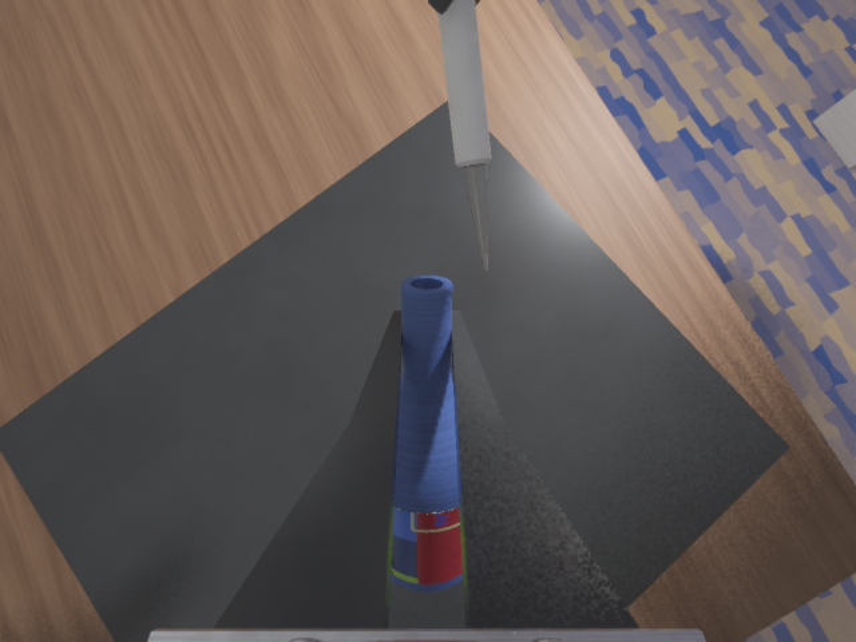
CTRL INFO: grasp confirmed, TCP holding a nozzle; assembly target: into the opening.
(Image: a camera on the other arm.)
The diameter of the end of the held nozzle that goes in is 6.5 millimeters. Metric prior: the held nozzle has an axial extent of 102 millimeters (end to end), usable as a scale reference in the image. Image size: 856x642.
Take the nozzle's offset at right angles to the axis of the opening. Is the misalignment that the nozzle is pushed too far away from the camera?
No

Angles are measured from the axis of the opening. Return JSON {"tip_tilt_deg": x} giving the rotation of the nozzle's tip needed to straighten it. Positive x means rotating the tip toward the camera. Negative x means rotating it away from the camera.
{"tip_tilt_deg": -11}

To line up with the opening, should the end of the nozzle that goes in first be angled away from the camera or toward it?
away

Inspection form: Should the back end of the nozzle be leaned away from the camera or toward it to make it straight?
The back end should be leaned 11° toward the camera.

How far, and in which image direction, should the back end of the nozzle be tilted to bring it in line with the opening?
9° to the right

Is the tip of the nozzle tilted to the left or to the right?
The tip is tilted to the right.

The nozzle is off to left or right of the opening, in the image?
Right

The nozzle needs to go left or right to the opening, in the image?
Left
